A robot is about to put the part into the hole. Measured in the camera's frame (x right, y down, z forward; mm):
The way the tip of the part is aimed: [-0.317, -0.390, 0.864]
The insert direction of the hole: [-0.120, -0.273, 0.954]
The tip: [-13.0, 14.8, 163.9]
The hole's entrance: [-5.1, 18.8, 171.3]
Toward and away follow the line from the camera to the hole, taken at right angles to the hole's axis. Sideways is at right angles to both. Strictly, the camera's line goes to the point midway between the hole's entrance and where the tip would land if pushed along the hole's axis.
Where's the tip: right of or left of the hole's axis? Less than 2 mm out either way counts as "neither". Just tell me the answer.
left
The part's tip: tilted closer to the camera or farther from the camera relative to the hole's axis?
closer
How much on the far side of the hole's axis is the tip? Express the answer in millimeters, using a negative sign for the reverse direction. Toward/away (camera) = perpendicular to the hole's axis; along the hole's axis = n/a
-7.1
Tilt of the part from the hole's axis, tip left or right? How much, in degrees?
10° left
